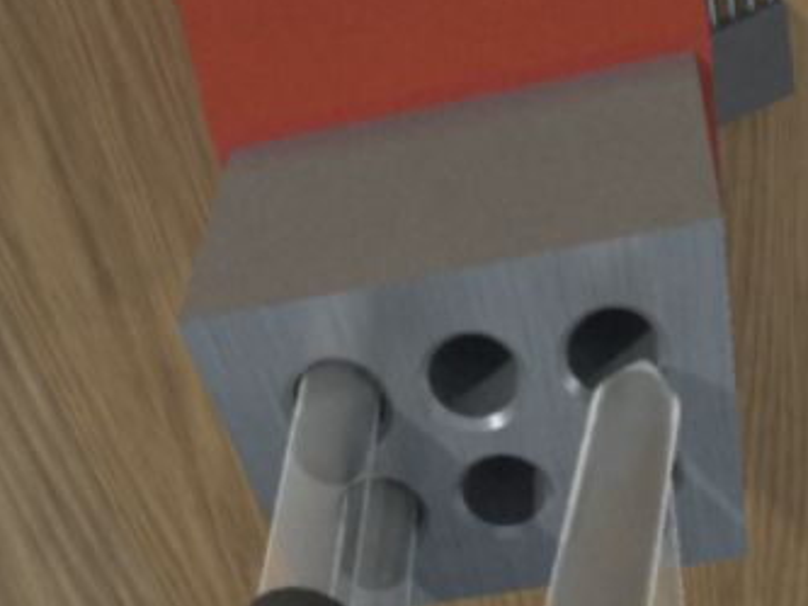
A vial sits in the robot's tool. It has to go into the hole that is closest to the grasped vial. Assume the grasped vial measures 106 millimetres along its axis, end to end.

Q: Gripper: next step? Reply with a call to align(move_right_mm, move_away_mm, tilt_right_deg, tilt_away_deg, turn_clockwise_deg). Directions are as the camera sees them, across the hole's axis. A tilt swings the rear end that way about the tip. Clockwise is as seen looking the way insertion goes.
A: align(-3.9, 0.2, 8, 4, 0)
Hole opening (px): (613,358)
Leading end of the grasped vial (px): (642,369)
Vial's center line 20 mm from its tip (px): (627,452)
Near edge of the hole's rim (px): (609,313)
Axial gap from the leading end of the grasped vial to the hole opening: 3.9 mm
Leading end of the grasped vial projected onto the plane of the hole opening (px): (641,353)
